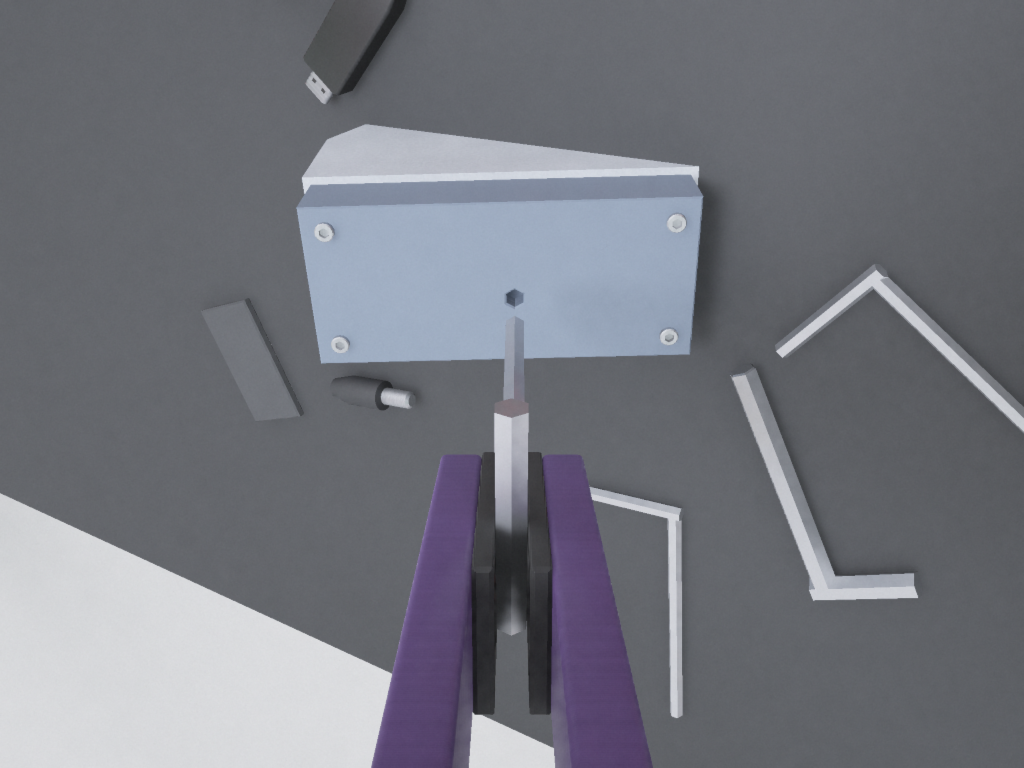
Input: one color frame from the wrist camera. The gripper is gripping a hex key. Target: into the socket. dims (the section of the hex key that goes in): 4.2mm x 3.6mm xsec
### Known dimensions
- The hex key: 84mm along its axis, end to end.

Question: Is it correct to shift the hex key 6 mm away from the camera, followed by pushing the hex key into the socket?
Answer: Yes. It's already straight, so go ahead.
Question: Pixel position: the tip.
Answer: (514, 324)
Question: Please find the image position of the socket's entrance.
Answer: (514, 298)
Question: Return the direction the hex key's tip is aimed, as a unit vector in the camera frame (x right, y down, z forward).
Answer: [0.01, -0.48, 0.88]
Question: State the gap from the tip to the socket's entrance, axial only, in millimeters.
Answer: 24 mm
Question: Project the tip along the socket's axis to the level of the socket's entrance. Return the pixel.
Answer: (514, 275)
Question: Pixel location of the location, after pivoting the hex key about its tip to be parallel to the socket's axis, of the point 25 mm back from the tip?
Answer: (514, 388)
